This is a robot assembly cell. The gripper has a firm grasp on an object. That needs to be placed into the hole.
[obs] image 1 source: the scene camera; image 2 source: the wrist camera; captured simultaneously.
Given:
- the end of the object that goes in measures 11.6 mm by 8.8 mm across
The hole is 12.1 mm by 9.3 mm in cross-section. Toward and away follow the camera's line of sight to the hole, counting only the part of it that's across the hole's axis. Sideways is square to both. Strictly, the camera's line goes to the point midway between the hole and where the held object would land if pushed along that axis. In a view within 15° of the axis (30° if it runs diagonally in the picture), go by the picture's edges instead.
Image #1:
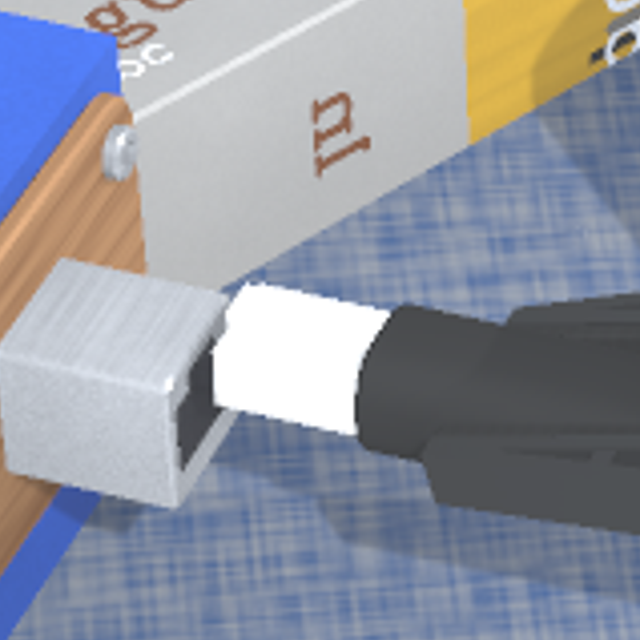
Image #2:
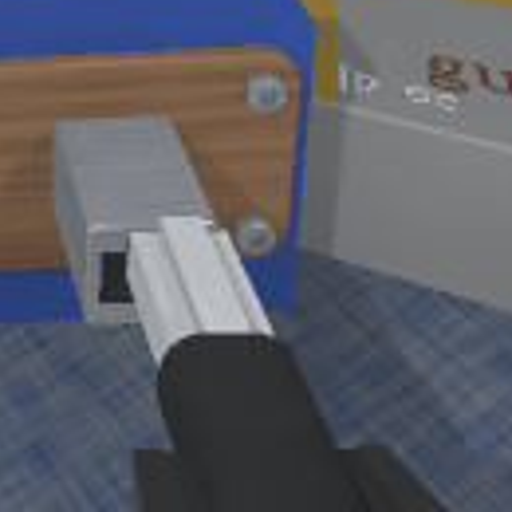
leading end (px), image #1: (236, 343)
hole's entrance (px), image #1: (204, 402)
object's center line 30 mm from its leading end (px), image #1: (528, 408)
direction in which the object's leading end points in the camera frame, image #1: [-0.97, -0.22, 0.12]
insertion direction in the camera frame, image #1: [-0.97, -0.22, 0.12]
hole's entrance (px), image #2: (151, 275)
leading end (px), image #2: (175, 251)
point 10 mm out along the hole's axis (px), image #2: (179, 352)
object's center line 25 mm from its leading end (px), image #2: (262, 471)
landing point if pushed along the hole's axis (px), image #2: (167, 230)
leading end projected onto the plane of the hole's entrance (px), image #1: (206, 336)
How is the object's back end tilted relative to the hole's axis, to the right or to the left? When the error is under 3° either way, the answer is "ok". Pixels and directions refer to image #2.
ok
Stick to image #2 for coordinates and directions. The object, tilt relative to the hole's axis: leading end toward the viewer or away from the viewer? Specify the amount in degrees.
0°
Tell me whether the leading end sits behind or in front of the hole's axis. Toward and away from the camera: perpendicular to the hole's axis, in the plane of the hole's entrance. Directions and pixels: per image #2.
in front
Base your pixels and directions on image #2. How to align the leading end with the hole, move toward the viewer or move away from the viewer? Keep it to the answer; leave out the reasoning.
away
